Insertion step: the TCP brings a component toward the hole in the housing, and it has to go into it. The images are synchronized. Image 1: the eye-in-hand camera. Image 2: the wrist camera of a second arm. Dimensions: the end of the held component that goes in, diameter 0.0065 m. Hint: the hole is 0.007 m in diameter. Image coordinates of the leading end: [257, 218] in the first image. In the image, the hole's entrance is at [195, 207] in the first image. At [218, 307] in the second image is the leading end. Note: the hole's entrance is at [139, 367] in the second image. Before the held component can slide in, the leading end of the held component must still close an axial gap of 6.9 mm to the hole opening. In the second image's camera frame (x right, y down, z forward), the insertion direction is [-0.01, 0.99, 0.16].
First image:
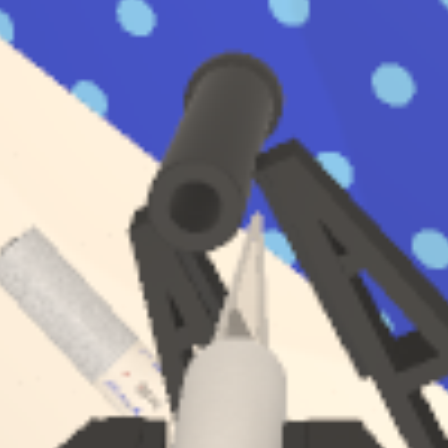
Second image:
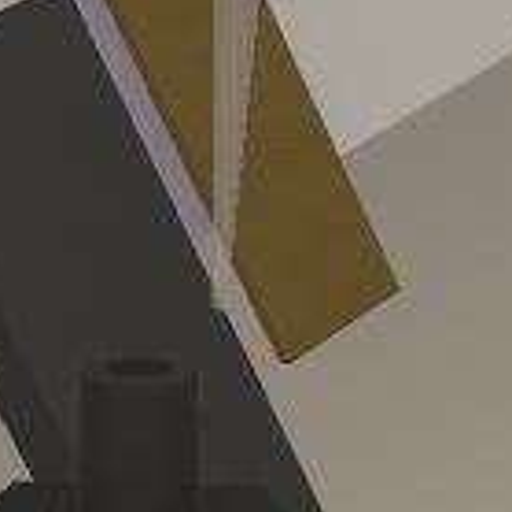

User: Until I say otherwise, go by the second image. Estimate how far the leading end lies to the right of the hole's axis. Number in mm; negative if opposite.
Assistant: 8
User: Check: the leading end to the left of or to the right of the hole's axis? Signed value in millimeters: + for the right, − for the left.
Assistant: 8
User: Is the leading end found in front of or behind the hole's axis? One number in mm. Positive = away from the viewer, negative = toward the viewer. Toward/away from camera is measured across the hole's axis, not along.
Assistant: -3
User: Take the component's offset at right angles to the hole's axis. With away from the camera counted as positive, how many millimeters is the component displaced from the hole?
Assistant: -3 mm
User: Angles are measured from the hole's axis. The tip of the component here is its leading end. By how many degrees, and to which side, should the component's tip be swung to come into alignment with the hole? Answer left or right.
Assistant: 2 degrees, right
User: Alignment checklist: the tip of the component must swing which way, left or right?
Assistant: right
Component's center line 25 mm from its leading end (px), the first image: [248, 284]
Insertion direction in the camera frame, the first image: [0.04, -0.26, 0.97]
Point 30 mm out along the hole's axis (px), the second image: [141, 66]
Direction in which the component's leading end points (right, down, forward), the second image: [-0.06, 0.99, 0.16]
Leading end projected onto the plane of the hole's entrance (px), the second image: [217, 376]
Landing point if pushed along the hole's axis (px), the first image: [261, 201]
